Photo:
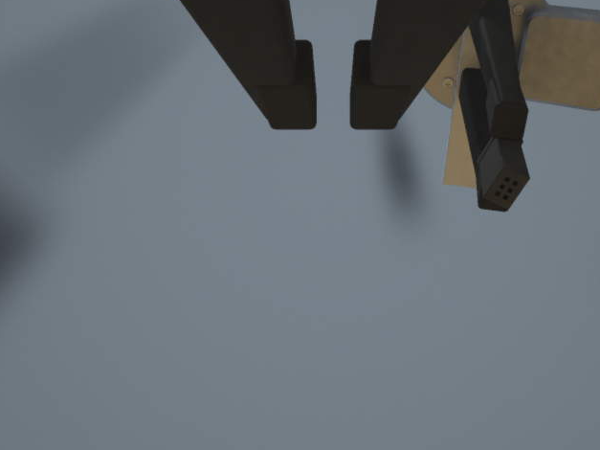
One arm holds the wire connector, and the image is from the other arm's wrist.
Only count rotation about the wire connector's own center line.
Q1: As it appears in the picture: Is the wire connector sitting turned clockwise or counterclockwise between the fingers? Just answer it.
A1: Clockwise
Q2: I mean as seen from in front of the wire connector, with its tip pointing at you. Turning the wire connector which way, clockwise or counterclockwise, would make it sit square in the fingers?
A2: Counterclockwise
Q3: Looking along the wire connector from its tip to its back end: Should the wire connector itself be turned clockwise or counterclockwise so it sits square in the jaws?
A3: Counterclockwise
